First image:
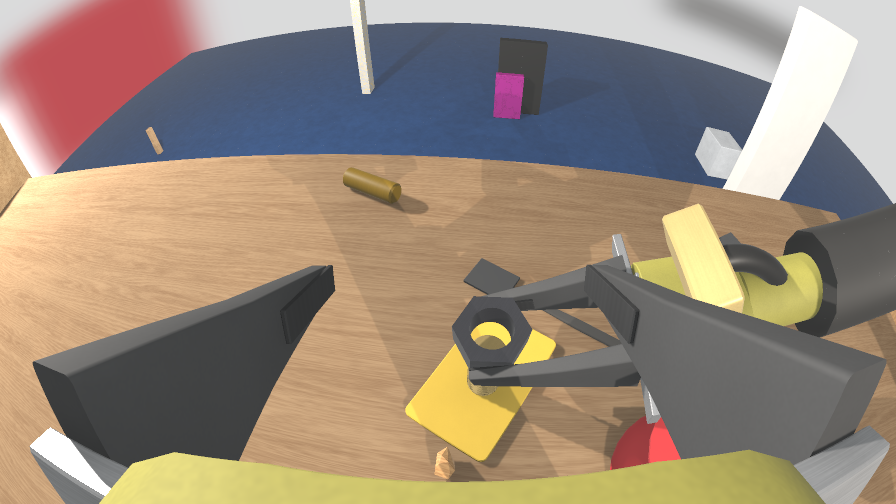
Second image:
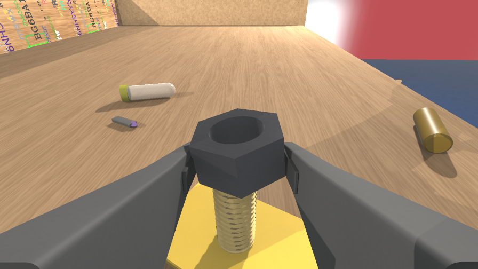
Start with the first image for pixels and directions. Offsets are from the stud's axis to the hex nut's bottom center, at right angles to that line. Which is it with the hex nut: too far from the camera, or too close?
Too far from the camera, 4 mm.

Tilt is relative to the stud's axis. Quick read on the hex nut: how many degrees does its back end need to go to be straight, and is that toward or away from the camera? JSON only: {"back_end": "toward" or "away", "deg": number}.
{"back_end": "away", "deg": 7}

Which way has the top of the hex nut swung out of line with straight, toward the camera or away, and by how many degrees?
Toward the camera, 7°

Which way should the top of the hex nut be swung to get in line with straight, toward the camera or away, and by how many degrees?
Away from the camera, 7°
